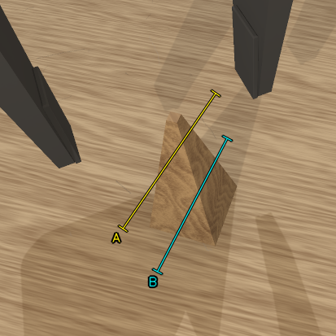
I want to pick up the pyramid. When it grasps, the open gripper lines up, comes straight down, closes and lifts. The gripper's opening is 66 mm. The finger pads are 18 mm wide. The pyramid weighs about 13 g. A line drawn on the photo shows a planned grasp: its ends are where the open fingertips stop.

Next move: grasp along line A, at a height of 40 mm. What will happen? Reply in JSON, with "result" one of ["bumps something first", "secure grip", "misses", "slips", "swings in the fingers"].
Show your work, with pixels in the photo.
Open fingertips: [122, 228] and [215, 93]
Way in: clear.
The fingers overlap it by 25 mm from their tips.
Width at the pads: 15 mm
Once gripped, the pads press on it about 10° from head-on.
Weight: about 13 g
Center of mass: [189, 185], 1 mm horizontally from the middle of where it's gripped
The pads can hold that.
Answer: {"result": "secure grip"}
